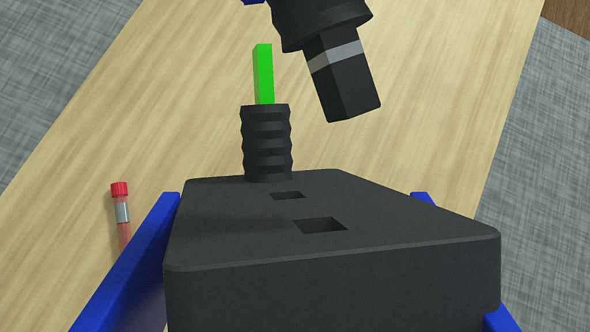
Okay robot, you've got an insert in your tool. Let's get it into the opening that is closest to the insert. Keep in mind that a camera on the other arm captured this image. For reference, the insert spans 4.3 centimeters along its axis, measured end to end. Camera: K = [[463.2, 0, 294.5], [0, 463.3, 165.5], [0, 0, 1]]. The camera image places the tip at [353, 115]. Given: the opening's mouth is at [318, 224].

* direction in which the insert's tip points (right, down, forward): [0.33, 0.94, 0.12]
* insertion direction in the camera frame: [0.05, 0.99, 0.11]
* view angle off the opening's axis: 76°
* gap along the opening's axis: 15 mm
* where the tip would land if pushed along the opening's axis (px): [357, 221]
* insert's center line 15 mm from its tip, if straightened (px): [349, 1]
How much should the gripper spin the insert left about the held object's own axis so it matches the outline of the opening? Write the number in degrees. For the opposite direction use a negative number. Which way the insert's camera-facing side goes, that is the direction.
7
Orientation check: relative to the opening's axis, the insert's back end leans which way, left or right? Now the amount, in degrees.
left, 17°
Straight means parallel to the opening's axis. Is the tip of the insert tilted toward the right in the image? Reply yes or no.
yes
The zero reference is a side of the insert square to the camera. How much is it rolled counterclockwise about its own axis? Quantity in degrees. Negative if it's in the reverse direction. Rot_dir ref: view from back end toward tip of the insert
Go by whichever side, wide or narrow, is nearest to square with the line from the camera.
24
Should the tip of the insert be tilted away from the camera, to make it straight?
No
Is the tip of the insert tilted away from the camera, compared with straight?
Yes
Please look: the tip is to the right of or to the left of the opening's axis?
right
